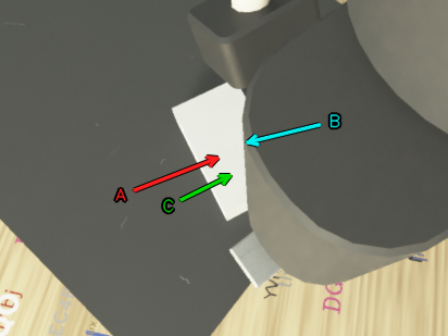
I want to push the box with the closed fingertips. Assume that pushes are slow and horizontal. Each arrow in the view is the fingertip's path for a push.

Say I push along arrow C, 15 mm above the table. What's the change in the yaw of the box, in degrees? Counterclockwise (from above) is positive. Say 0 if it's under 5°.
22

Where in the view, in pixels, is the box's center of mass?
[231, 148]

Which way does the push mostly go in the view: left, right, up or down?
right

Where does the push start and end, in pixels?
From [181, 199] to [229, 176]
